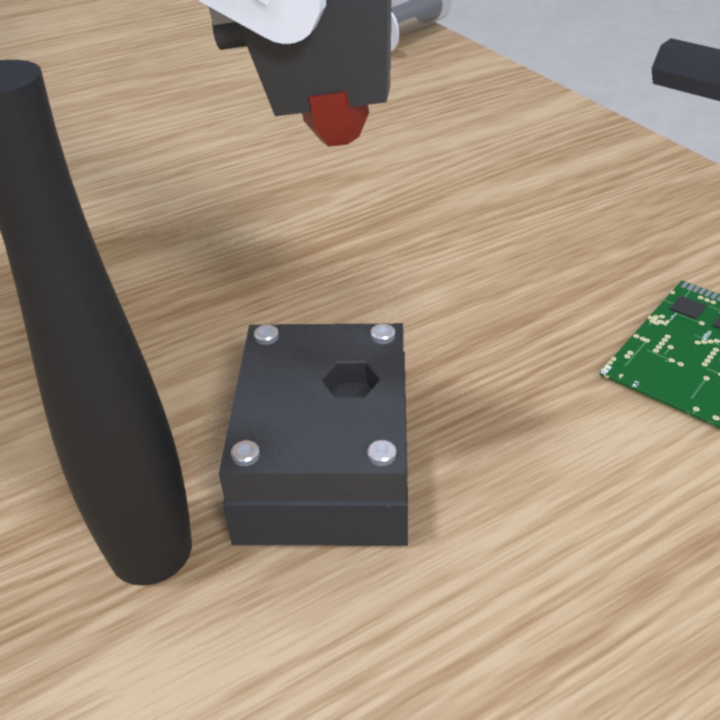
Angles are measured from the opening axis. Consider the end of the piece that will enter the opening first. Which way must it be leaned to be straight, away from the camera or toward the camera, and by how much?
Away from the camera, 7°
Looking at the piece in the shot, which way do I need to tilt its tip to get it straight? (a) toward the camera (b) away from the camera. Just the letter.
b
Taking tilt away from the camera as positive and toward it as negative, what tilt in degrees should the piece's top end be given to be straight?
-7°
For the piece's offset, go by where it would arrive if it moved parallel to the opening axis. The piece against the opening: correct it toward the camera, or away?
away
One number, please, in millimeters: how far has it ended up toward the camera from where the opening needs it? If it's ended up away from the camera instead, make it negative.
+6.2 mm
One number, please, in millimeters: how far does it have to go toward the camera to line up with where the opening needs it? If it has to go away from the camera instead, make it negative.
-6.2 mm
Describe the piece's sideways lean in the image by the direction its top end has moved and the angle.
Left, 7°
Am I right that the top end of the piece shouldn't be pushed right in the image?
No
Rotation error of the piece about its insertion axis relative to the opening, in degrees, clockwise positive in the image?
+4
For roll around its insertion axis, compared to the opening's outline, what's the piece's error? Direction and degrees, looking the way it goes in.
Clockwise 4°
